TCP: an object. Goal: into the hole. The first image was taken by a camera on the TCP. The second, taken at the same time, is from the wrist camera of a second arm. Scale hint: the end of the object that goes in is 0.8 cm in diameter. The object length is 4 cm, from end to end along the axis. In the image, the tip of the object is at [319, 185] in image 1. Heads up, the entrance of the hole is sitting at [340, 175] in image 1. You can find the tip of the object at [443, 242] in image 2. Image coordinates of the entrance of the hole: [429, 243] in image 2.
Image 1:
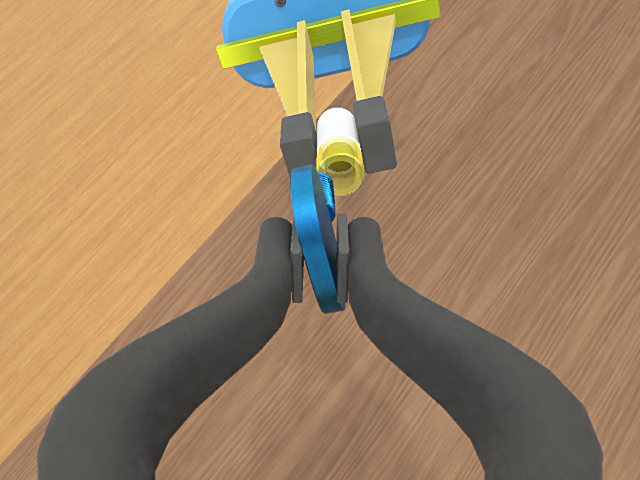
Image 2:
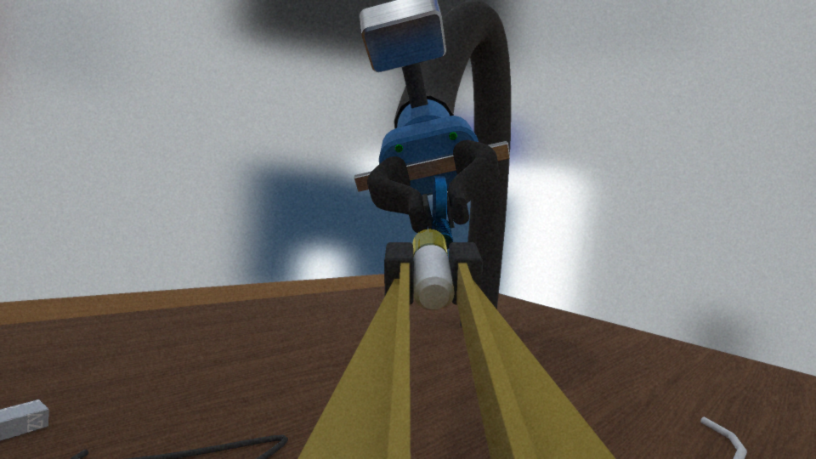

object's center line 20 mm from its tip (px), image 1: [319, 223]
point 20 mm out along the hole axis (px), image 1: [343, 211]
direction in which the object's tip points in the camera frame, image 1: [0.00, -0.54, 0.84]
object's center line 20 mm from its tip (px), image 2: [440, 221]
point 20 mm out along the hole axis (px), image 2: [427, 222]
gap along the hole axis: 2 mm
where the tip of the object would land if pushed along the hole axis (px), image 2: [444, 244]
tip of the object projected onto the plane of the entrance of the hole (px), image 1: [319, 181]
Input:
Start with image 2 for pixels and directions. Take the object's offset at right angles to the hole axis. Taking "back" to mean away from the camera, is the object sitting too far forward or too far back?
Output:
too far back
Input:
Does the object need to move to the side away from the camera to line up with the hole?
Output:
No
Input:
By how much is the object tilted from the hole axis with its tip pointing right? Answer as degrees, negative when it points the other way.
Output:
0
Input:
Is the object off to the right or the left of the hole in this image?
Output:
The right
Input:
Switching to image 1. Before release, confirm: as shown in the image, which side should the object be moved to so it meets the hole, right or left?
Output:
Right
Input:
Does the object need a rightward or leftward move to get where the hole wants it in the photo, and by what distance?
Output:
Rightward, 6 mm
